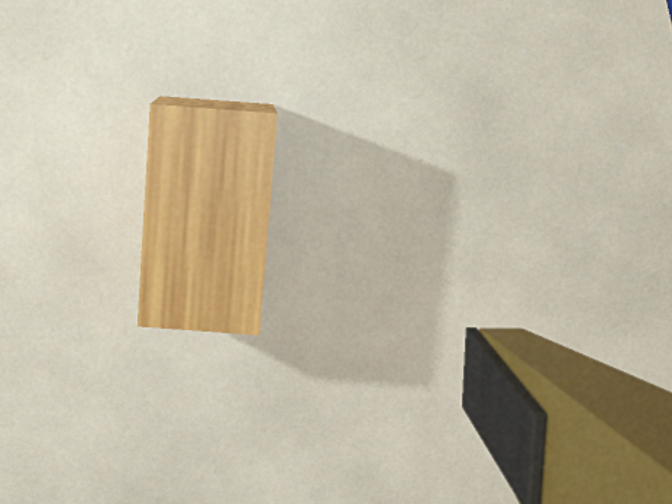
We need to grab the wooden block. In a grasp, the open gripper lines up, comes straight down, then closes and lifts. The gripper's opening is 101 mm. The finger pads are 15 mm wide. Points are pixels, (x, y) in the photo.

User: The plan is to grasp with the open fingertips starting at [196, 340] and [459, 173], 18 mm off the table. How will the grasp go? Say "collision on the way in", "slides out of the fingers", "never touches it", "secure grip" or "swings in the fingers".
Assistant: slides out of the fingers
